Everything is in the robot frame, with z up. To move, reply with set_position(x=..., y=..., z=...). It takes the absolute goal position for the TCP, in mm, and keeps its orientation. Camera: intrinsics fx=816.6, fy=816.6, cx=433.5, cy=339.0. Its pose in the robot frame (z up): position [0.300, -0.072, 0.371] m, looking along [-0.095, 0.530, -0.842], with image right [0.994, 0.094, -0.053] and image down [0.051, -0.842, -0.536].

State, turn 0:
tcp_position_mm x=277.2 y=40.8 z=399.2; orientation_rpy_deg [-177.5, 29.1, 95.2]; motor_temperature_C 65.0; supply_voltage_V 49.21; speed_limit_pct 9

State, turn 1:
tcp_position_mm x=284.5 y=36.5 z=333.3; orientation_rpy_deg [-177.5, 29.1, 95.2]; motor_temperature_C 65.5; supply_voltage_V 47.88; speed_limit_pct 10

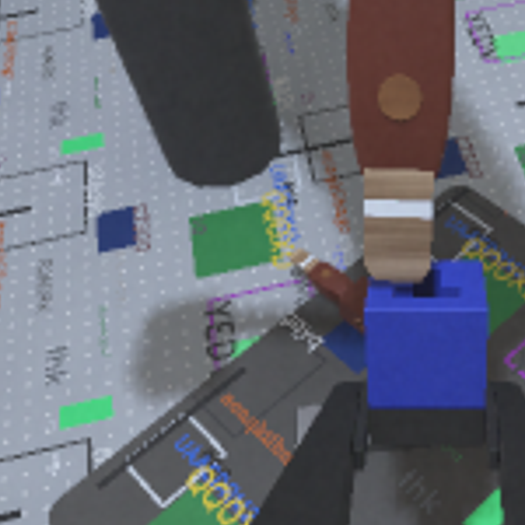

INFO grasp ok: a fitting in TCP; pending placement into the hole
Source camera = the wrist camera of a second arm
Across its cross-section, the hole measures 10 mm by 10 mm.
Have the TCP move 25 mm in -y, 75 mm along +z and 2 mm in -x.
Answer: set_position(x=282.5, y=11.5, z=408.3)
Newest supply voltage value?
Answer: 47.88 V
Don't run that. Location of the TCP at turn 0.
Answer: x=277.2 y=40.8 z=399.2
